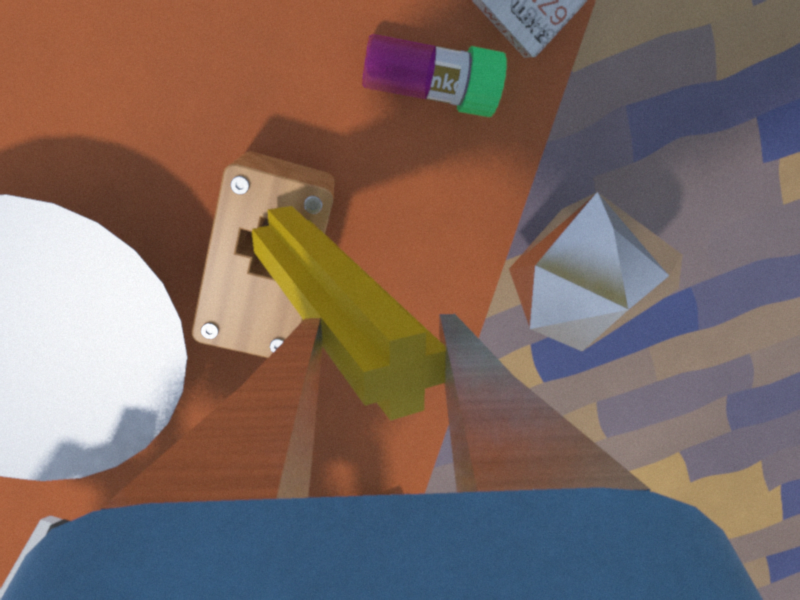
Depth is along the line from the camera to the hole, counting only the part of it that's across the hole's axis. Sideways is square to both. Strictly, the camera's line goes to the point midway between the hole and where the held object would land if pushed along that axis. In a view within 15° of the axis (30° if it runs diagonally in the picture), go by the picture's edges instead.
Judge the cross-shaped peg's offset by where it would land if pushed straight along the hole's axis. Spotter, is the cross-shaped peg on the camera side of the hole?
Yes

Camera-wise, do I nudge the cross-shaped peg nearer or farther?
farther

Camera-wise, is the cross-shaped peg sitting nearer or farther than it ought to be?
nearer

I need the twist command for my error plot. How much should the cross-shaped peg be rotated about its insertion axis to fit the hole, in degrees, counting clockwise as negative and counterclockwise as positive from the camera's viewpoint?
-18°

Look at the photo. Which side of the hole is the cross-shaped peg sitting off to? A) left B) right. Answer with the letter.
B

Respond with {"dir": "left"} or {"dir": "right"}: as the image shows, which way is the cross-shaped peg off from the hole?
{"dir": "right"}

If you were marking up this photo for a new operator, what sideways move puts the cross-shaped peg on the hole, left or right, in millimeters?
Left, 2.5 mm

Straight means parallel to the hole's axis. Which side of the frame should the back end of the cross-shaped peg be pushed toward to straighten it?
Left

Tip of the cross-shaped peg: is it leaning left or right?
Left.

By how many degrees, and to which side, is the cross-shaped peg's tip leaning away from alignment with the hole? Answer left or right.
21 degrees, left
